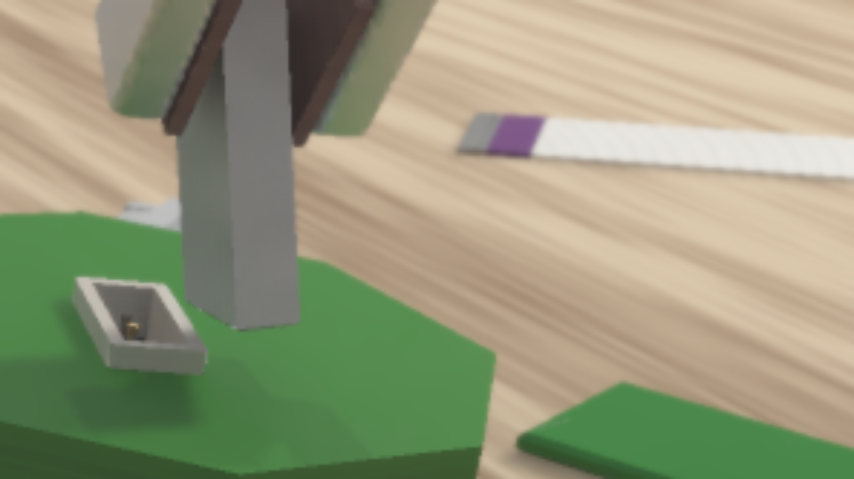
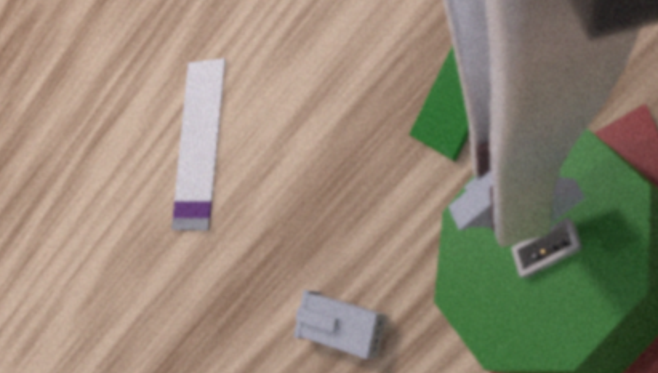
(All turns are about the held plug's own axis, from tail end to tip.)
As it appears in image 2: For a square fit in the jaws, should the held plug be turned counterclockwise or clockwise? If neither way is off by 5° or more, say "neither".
neither
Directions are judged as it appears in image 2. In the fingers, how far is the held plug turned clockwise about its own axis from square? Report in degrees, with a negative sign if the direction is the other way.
0
